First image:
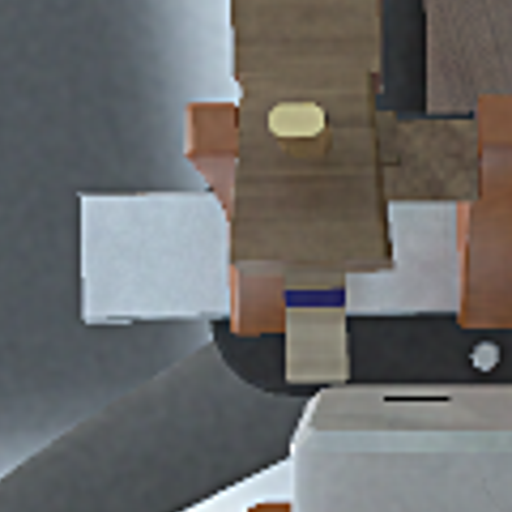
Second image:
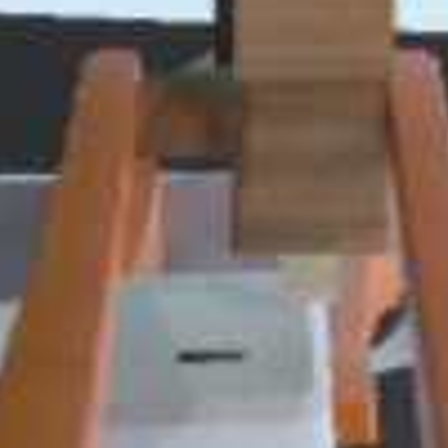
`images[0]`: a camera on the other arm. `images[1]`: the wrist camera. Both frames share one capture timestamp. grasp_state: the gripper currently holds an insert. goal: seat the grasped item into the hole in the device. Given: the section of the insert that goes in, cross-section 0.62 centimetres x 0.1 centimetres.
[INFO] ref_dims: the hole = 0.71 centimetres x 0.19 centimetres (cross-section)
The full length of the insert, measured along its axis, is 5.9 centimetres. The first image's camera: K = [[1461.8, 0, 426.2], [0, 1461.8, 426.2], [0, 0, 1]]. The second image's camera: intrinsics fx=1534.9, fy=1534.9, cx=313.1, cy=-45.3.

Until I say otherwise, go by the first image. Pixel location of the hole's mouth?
[416, 398]
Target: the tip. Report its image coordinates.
[317, 381]
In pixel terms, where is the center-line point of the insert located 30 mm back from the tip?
[310, 92]
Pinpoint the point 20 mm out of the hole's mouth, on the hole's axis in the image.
[416, 212]
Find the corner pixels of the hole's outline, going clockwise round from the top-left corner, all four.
[384, 397], [449, 397], [449, 400], [383, 400]
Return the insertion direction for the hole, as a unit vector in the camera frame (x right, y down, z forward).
[0.00, 0.98, 0.20]
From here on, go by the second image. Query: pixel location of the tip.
[308, 299]
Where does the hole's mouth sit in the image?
[210, 356]
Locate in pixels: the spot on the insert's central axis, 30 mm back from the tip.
[312, 61]
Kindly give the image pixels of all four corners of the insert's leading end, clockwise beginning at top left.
[278, 296], [337, 295], [337, 302], [278, 302]
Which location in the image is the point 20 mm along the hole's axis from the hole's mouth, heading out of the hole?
[203, 180]
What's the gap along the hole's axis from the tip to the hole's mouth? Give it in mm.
3 mm
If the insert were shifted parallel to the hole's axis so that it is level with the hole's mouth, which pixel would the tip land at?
[308, 322]
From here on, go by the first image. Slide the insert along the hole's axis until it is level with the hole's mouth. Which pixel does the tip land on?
[317, 409]
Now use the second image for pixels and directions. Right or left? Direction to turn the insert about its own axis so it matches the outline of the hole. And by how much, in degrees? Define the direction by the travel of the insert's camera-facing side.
Can't tell exactly from this view: somewhere between 14° left and 17° right. A closer look or another angle would help.
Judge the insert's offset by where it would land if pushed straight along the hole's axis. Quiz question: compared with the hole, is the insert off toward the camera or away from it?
Away from it
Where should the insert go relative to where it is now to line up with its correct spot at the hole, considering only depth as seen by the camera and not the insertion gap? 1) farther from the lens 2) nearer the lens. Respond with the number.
2
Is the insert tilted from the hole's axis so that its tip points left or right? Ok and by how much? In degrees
Left, 1°
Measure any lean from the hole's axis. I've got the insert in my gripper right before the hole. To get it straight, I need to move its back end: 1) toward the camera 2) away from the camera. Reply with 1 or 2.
2
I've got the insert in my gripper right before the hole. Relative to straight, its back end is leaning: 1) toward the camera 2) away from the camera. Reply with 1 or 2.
1
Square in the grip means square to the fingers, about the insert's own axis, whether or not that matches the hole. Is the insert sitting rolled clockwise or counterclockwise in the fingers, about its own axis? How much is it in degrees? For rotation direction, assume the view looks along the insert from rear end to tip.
Hard to tell from this view: somewhere between 4° clockwise and 27° counterclockwise. I'd look again from closer, or from another side.
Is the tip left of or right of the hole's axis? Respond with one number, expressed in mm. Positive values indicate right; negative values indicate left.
10
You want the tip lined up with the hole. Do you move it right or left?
Left
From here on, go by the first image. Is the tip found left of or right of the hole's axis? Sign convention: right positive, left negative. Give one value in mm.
-11
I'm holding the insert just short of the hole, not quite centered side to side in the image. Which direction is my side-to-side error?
Leftward.
